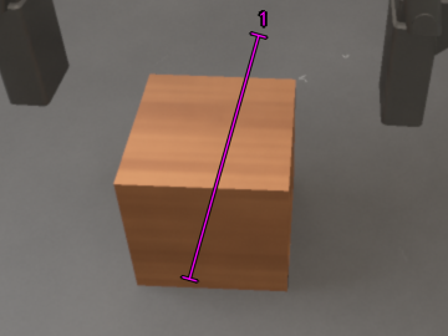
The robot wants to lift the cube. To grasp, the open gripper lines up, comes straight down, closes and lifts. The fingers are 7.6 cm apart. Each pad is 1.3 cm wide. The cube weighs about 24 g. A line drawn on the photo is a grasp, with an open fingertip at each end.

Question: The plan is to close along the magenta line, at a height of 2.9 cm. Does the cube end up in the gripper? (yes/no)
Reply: yes
